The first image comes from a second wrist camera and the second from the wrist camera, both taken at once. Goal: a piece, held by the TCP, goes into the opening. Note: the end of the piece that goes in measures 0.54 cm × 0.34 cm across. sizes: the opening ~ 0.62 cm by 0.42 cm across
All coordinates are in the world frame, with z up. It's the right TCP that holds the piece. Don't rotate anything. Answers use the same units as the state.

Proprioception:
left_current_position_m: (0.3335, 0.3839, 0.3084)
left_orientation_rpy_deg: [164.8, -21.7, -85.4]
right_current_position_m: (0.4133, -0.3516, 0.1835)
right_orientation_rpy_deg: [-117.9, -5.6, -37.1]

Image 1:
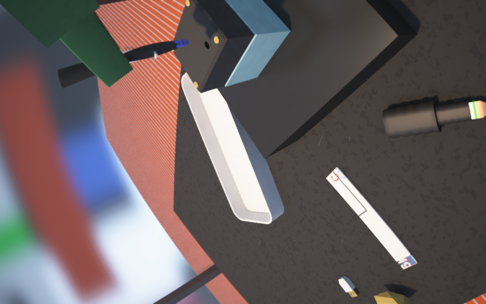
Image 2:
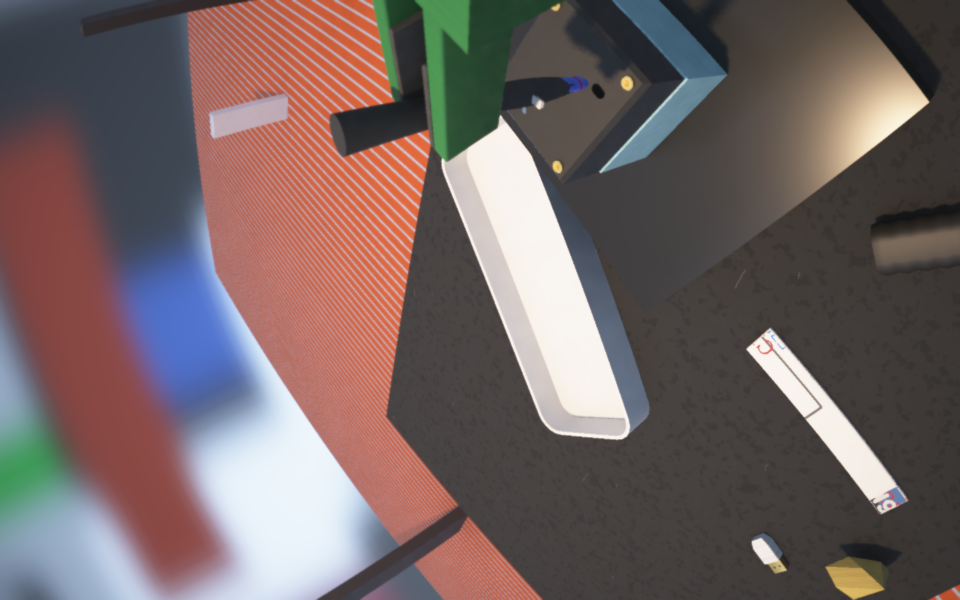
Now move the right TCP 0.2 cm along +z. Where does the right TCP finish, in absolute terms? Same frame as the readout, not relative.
(0.4133, -0.3516, 0.1855)
